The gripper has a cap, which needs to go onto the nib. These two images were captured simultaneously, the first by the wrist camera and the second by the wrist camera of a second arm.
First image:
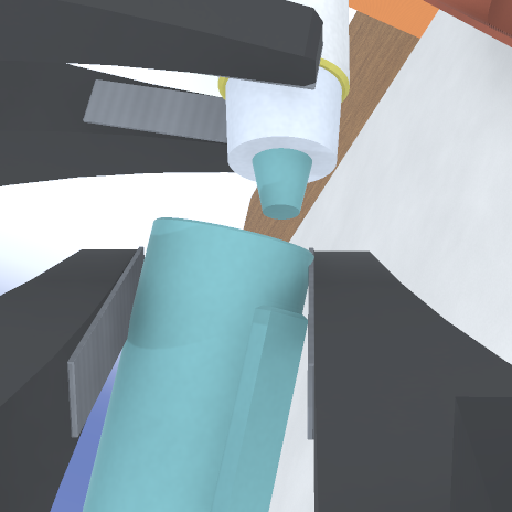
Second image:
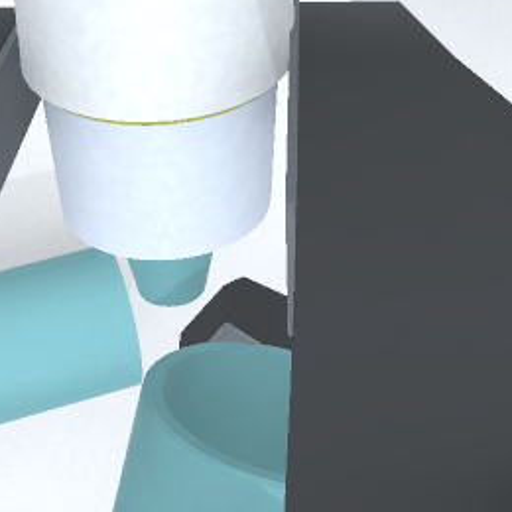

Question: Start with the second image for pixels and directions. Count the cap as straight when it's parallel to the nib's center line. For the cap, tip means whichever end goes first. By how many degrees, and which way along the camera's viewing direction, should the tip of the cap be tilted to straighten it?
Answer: 11° toward the camera
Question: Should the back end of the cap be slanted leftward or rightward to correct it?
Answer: It should be slanted rightward.
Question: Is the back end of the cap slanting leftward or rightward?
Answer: It slants leftward.
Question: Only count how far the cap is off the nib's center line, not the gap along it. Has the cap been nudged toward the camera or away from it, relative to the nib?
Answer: Toward it
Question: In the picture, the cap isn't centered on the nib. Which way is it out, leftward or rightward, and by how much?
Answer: Rightward, 7 mm
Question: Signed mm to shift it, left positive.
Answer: 7 mm
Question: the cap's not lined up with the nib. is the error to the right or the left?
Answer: to the right
